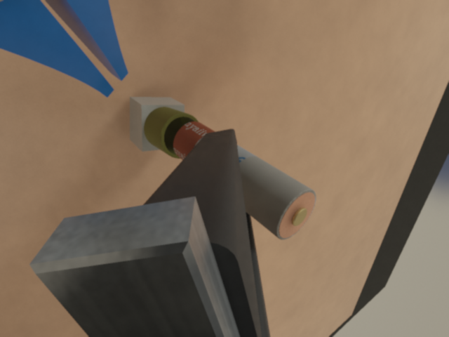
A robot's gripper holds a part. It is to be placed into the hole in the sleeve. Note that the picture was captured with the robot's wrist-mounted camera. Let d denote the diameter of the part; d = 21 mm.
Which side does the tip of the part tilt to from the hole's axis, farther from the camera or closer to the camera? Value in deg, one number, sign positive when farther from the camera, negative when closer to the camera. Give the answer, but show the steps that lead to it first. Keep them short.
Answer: Tip at [190, 140]
50 mm back along its center line: [258, 187]
If it were straight, that would be at [255, 171]
The difference has a component of 10.6 px farther from the camera
At about 1.7 px/mm, that's 10.6 / 1.7 = 6.2 mm
Its back end leans asin(6.2 / 50) = 7° that way, so its tip points closer to the camera
So: -7
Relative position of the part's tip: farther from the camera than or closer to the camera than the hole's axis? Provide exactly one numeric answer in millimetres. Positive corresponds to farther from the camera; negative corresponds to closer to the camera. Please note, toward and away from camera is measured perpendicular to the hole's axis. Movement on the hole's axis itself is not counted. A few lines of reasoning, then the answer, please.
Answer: Tip at [190, 140], hole at [182, 136]
Gap along the axis ≈ 13.9 mm
Pushed straight in, it lands at [178, 134]
Its miss has a component of 4.4 px closer to the camera
Scale that way ≈ 1.57 px/mm
Offset = 4.4 / 1.57 = 2.8 mm
So: -2.8
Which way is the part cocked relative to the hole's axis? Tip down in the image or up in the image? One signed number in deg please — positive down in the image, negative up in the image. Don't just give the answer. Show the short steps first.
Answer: Tip at [190, 140]
50 mm back along its center line: [258, 187]
If it were straight, that would be at [255, 171]
The difference has a component of 14.1 px down in the image
At about 2.56 px/mm, that's 14.1 / 2.56 = 5.5 mm
Its back end leans asin(5.5 / 50) = 6° that way, so its tip points up in the image
So: -6
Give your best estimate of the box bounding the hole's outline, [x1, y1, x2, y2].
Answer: [164, 116, 199, 155]
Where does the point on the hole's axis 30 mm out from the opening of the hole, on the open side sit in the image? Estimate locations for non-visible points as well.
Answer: [212, 150]
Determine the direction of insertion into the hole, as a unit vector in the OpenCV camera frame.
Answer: [-0.59, -0.31, 0.75]
